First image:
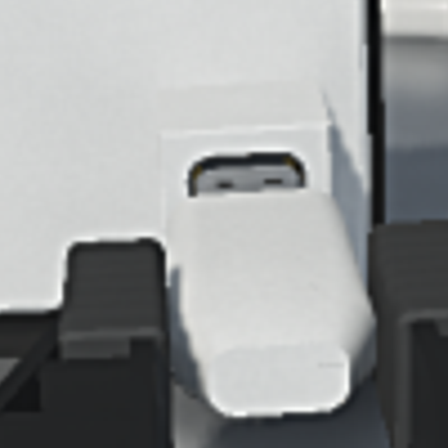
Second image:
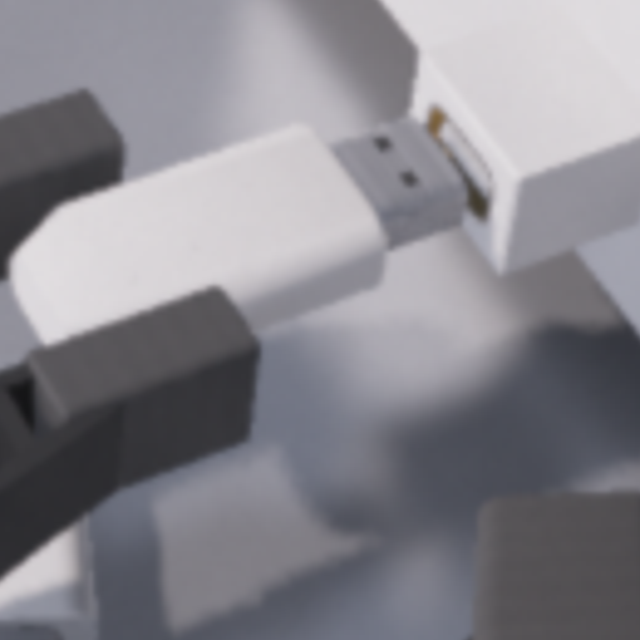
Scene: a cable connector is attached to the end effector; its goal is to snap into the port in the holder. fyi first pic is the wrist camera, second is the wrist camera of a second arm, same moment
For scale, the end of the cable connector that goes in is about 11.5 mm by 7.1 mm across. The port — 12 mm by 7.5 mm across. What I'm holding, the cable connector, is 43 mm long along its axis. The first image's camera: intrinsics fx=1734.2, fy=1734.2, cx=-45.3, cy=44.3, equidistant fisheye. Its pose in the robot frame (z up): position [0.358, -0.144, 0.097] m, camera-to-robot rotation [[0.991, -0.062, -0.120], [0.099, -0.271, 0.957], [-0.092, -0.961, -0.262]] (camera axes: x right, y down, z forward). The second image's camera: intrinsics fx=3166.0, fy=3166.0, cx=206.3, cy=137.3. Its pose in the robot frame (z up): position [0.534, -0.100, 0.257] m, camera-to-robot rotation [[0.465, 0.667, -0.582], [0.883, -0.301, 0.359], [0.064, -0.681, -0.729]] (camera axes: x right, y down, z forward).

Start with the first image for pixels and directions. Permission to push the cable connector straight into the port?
Yes. It's lined up and straight, so slide it straight in.
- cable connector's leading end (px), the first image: (247, 197)
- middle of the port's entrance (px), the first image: (247, 190)
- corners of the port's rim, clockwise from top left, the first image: (190, 161), (300, 154), (302, 219), (194, 226)
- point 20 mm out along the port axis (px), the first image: (259, 262)
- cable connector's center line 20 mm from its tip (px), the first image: (260, 271)
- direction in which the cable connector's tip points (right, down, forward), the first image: [0.10, -0.27, 0.96]
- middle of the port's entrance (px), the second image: (458, 163)
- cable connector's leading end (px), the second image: (437, 169)
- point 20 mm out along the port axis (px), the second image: (281, 226)
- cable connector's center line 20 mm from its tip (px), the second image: (258, 233)
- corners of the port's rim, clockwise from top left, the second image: (432, 97), (495, 179), (485, 230), (423, 148)
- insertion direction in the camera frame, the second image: [0.88, -0.30, 0.36]
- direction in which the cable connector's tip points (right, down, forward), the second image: [0.88, -0.30, 0.36]
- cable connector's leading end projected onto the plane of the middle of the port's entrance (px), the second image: (458, 162)
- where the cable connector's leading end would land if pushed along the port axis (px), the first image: (246, 189)

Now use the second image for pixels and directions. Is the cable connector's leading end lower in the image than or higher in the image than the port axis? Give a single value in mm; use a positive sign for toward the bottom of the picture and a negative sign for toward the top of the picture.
0
